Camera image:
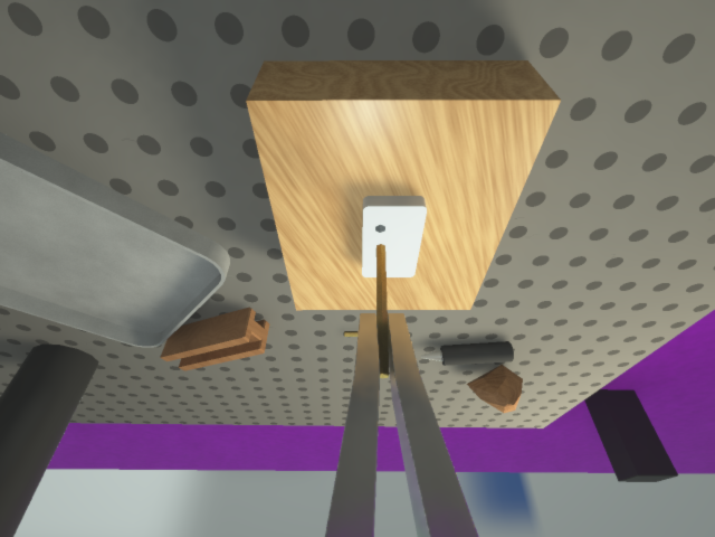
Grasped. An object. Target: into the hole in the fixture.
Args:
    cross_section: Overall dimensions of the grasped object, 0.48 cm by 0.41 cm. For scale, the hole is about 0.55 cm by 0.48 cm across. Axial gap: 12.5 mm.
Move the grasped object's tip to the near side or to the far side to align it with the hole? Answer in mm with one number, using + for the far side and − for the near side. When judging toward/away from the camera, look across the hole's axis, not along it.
0.8
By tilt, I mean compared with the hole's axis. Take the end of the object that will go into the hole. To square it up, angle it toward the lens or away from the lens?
Away from the lens
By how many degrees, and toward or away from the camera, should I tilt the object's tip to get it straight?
5 degrees, away from the camera.
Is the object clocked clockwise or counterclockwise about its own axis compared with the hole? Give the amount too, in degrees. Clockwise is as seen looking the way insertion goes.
Hard to tell from this view: probably between 15 degrees clockwise and 21 degrees counterclockwise. I'd look again from closer, or from another side.
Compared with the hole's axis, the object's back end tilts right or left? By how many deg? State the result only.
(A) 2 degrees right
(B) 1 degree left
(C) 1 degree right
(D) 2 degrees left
D
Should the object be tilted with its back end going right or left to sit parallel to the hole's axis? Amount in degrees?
right, 2 degrees
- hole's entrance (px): x=380, y=228
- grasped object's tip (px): x=380, y=246
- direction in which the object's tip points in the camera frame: [0.02, -0.82, 0.58]
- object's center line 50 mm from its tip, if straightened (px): x=386, y=346
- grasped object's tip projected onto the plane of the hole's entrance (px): x=379, y=227
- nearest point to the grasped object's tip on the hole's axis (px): x=381, y=247
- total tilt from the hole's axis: 5 degrees
